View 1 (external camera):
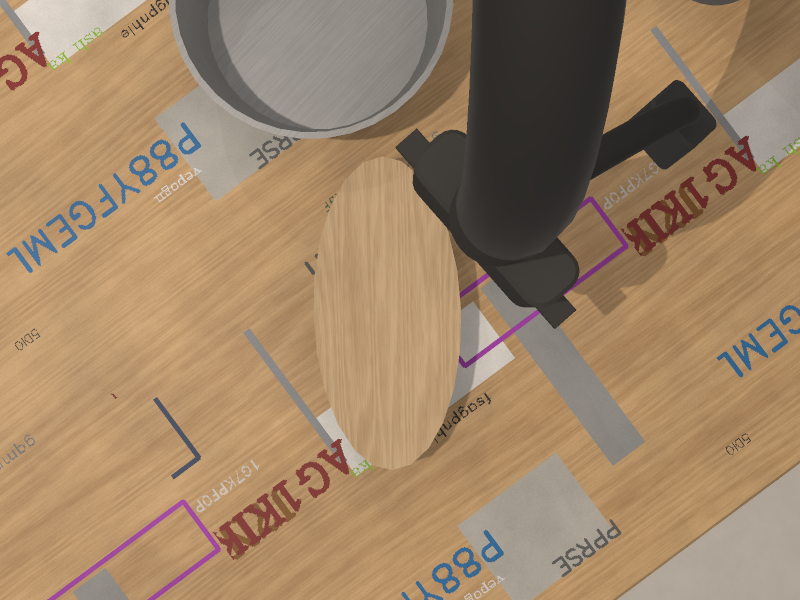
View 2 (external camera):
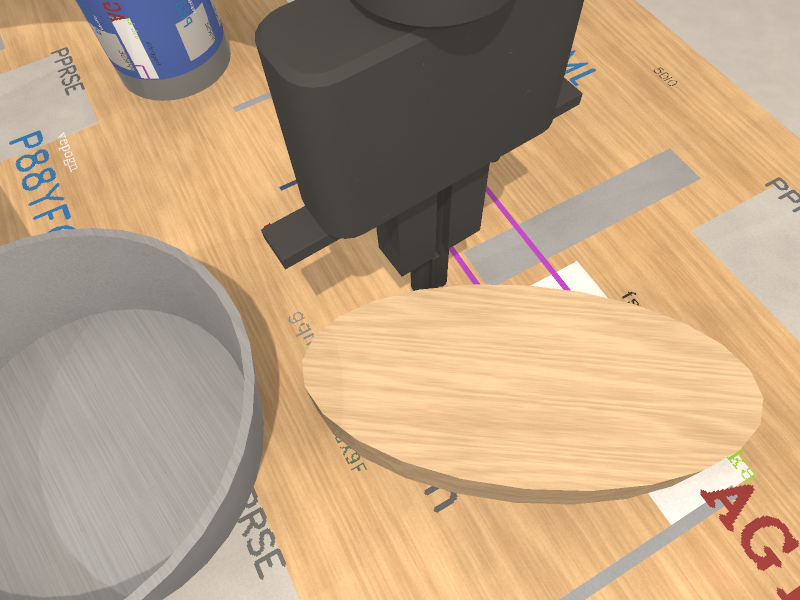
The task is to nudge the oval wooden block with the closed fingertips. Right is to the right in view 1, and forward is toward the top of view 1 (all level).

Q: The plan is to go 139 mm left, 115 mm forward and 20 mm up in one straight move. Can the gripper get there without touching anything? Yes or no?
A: No
